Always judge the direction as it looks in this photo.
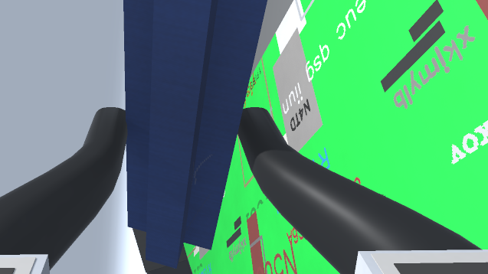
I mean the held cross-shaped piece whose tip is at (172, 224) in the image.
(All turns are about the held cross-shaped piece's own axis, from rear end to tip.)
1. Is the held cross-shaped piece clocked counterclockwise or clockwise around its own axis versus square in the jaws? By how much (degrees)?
16° clockwise
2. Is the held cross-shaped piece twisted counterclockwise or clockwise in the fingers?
Clockwise
